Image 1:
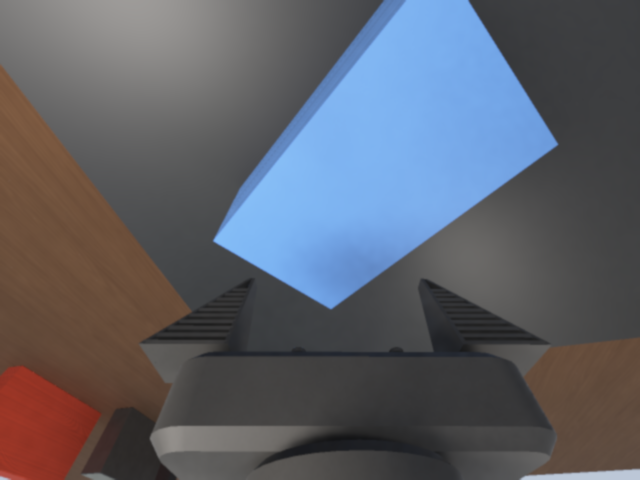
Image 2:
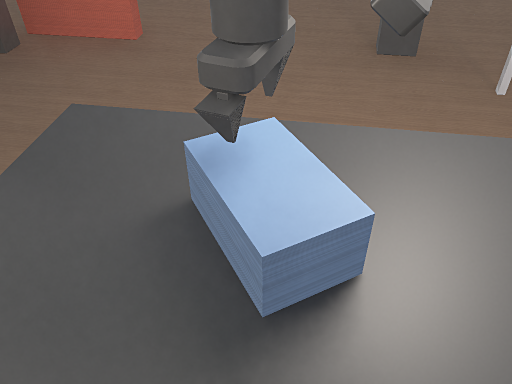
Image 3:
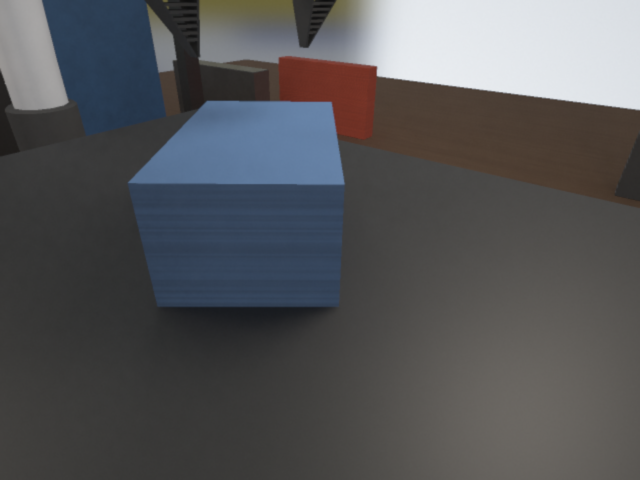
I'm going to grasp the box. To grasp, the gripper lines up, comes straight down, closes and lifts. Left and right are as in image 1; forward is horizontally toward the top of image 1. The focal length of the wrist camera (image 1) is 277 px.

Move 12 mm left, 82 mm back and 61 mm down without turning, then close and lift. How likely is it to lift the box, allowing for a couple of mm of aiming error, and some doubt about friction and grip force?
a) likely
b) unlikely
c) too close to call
b
